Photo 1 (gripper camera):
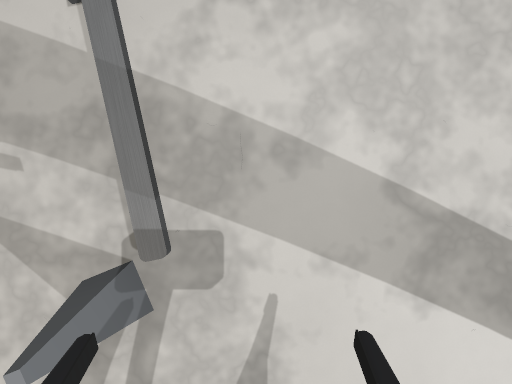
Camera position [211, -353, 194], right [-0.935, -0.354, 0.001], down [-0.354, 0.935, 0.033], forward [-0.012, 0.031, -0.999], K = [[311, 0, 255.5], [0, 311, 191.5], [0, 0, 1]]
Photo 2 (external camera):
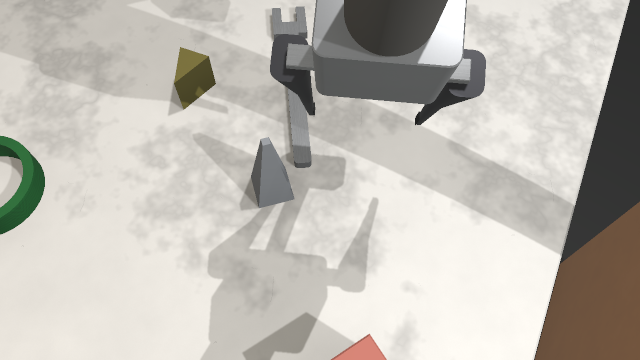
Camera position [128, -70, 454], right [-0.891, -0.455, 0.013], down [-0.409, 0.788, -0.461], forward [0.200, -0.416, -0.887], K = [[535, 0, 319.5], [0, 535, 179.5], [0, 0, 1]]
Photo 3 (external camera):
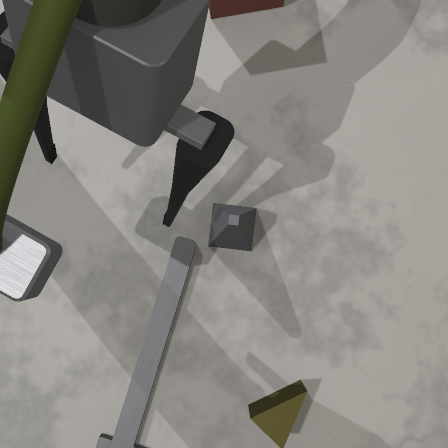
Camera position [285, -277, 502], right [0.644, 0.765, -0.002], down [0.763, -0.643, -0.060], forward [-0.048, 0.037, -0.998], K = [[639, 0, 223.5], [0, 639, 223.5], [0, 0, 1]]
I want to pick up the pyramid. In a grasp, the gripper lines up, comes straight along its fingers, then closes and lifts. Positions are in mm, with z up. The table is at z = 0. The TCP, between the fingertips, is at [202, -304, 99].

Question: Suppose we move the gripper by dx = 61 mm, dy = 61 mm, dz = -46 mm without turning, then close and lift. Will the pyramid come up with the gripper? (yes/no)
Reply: no
